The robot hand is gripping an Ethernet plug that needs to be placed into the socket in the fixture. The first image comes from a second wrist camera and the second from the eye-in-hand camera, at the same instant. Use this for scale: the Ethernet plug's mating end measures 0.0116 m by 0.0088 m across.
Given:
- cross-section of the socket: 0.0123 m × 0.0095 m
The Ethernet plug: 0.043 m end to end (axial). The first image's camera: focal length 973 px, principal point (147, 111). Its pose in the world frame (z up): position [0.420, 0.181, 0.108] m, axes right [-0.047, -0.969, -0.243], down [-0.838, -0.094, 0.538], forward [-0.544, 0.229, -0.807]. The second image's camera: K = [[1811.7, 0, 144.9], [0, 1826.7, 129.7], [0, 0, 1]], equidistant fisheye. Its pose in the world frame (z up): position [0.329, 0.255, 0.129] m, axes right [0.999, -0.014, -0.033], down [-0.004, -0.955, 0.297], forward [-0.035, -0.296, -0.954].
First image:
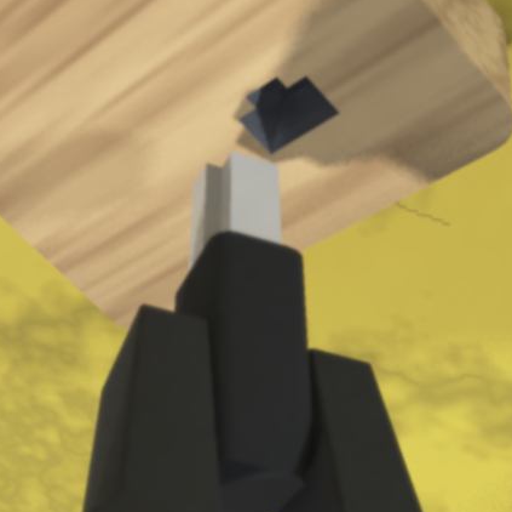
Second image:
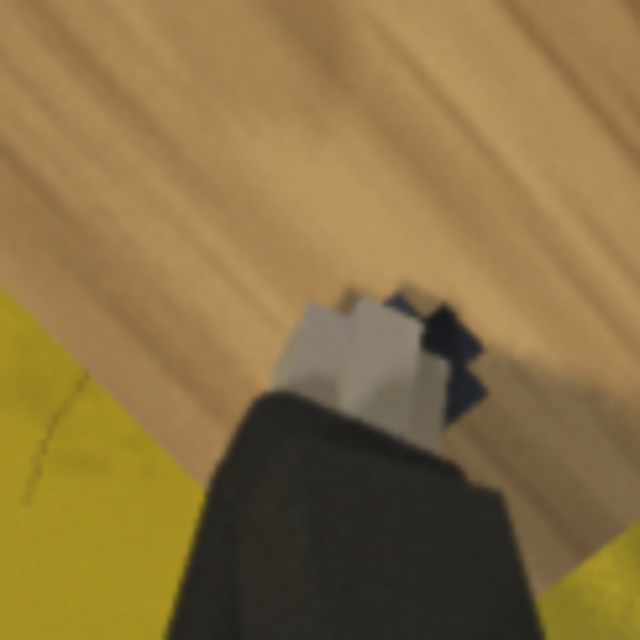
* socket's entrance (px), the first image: (288, 116)
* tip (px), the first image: (238, 184)
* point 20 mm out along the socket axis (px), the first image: (267, 205)
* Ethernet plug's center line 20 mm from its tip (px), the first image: (237, 308)
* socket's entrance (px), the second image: (411, 370)
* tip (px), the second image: (361, 362)
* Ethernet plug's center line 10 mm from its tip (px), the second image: (346, 440)
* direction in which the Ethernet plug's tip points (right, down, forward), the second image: [0.20, -0.44, 0.87]
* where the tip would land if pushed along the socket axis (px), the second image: (351, 310)
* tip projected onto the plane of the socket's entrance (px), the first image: (249, 142)
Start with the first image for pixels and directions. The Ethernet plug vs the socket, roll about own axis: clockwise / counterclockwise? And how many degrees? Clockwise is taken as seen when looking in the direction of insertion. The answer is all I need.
26° counterclockwise
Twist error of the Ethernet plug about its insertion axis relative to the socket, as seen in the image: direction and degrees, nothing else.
counterclockwise 26°
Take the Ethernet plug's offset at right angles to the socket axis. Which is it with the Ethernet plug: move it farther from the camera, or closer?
Move it closer to the camera, 5.9 mm.
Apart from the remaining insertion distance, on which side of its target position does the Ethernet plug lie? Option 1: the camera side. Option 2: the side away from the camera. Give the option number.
2
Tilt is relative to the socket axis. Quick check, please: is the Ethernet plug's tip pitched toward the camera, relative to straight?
Yes
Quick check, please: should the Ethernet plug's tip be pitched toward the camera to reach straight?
No
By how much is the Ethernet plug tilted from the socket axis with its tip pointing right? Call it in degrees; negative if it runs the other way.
-11
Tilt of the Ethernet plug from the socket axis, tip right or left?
left
